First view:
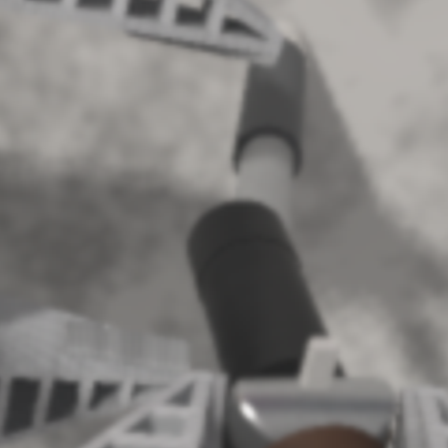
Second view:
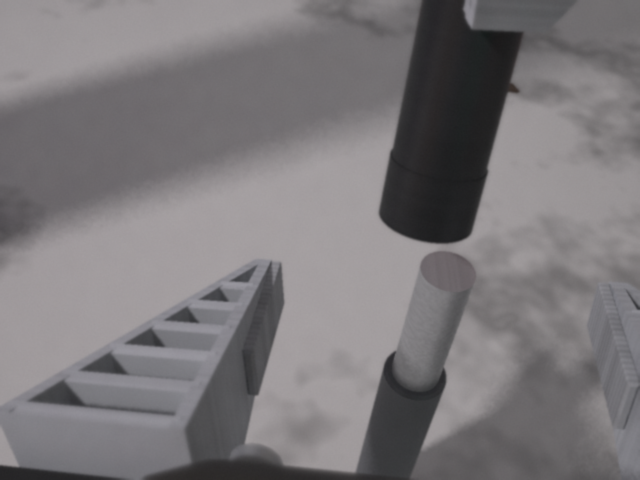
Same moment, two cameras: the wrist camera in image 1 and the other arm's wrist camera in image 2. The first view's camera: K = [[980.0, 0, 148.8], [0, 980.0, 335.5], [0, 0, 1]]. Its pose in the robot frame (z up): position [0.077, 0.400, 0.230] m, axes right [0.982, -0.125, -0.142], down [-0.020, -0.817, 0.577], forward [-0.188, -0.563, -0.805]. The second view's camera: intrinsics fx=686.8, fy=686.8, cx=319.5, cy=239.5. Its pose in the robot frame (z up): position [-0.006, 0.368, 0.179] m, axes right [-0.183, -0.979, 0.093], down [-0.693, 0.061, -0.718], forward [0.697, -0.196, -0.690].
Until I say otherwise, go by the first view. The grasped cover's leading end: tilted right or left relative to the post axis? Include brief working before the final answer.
Leading end at (236, 242)
30 mm back along its center line: (286, 387)
If it were straight, that would be at (217, 374)
The difference has a component of 70.0 px right
At about 8.85 px/mm, that's 70.0 / 8.85 = 7.9 mm
Its rear end leans asin(7.9 / 30) = 15° that way, so its leading end points left
=> Left
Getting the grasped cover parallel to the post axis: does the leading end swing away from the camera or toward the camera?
Away
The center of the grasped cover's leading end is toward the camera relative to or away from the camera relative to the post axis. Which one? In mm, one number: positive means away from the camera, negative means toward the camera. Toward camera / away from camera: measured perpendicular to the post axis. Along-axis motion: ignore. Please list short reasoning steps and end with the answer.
The first view: leading end at (236, 242), post at (258, 240)
The second view: leading end at (424, 221), post at (448, 270)
Let g be the gap along the axis, d the offset away from the first view's camera, and s the offset to the right in the first view
s ≈ -3.2 mm
In the first view it looks 0.5 mm out along the axis: 0.5 g + 0.87 d + 0.02 s = 0.5
In the second view it looks 5.9 mm out along the axis: 0.72 g + 0.25 d + 0.65 s = 5.9
Solving: g = 13.6 mm, d = -7.1 mm
=> -7.1
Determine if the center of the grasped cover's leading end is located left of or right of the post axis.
Left
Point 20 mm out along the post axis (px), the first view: (251, 313)
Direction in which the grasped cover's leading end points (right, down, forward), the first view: [-0.12, -0.62, 0.77]
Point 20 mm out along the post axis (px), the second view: (478, 176)
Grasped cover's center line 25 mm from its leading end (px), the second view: (464, 52)
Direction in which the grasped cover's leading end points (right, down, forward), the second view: [-0.13, 0.87, 0.47]
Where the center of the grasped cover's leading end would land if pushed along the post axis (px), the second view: (408, 283)
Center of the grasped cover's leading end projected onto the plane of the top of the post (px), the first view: (242, 197)
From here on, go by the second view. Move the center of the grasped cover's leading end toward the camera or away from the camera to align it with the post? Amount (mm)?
Away, 5.3 mm
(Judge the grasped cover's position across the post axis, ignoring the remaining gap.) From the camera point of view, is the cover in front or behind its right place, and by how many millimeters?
In front, 5.3 mm
